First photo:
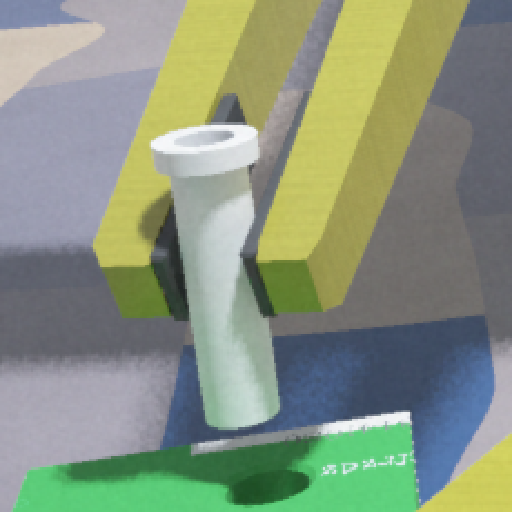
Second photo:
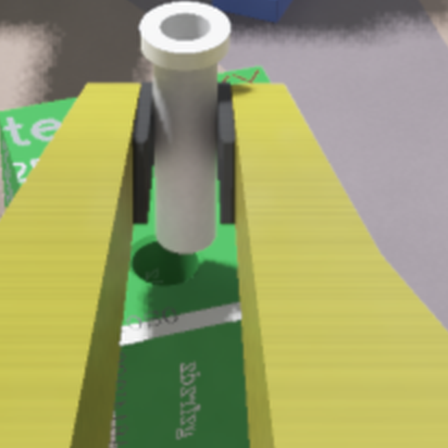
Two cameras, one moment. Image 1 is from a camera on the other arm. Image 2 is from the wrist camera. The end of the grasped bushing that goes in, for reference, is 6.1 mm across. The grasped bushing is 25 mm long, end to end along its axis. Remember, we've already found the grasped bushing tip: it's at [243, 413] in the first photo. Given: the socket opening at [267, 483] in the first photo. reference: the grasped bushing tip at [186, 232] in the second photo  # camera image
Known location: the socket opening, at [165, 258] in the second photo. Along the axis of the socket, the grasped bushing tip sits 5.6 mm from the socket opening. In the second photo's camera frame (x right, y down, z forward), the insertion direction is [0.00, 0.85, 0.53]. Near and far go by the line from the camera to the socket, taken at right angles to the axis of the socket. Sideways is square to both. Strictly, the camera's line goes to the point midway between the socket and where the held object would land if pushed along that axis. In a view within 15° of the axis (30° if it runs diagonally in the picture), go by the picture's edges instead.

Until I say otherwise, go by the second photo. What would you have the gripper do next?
Shift the grasped bushing 0.0022 m left and 0.0024 m to the far side. Then slide it straight in.
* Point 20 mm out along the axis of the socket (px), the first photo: [237, 265]
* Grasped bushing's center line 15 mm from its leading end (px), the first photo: [220, 250]
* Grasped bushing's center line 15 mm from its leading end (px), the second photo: [185, 112]
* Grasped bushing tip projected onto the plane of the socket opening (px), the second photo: [186, 274]
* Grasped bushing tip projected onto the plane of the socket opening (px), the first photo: [251, 471]

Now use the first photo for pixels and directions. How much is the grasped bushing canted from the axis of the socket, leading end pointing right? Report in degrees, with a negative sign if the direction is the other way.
0
